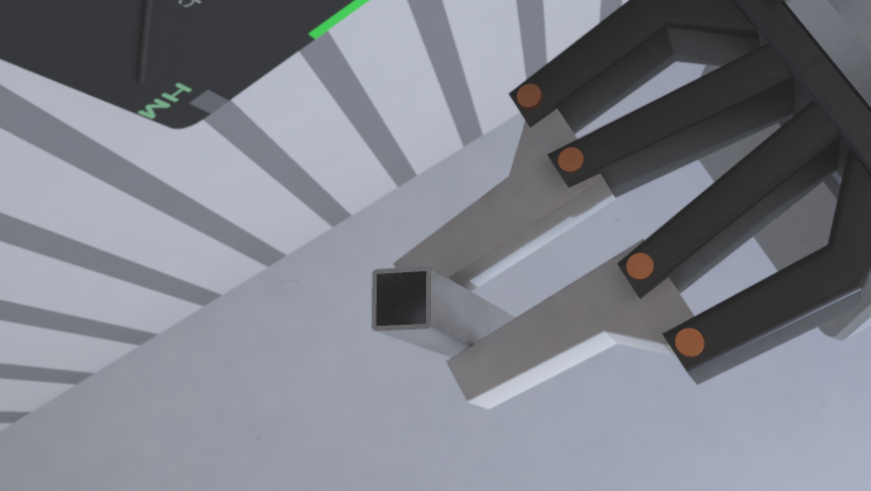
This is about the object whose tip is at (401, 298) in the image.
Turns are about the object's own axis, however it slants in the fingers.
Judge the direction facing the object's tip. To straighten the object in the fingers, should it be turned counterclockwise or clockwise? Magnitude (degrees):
29.5° counterclockwise
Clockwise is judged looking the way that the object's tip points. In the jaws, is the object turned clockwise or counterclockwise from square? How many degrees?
29.5° counterclockwise
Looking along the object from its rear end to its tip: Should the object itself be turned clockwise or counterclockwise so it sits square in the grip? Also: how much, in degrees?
29.5° clockwise
